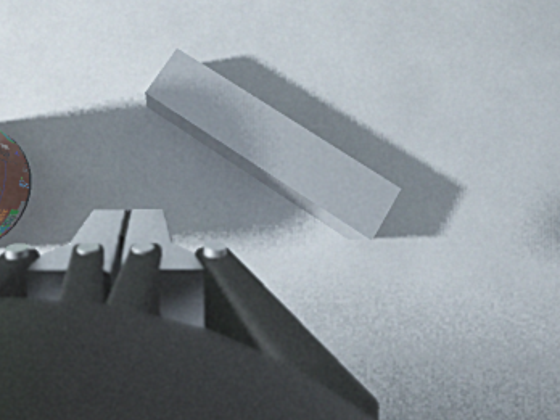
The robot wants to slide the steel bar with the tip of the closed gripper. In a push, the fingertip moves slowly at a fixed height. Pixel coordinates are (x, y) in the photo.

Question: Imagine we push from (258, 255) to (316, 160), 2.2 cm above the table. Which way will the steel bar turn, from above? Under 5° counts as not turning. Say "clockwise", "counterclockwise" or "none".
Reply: counterclockwise
